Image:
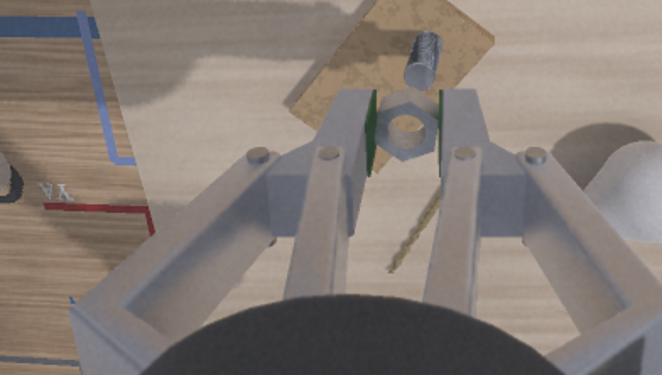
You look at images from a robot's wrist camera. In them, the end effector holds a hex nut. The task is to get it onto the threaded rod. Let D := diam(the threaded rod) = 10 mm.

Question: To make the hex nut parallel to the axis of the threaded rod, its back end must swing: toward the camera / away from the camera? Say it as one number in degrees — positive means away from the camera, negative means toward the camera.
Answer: 1
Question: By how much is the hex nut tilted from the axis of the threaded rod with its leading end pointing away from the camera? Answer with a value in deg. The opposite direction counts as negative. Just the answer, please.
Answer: 1
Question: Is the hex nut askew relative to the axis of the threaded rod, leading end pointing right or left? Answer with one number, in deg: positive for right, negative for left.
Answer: -3
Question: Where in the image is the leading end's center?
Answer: x=409, y=115
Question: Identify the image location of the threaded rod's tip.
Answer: x=419, y=77
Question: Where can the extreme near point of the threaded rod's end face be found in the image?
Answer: x=422, y=64
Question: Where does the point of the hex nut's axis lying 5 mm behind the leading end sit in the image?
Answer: x=407, y=125
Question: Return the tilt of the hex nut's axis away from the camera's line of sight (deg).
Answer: 31 degrees
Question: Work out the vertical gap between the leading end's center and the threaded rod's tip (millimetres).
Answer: 21.4 mm
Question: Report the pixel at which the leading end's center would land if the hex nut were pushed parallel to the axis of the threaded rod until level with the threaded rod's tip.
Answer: x=419, y=79
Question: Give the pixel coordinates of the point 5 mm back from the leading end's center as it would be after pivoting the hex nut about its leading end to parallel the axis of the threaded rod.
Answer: x=406, y=125
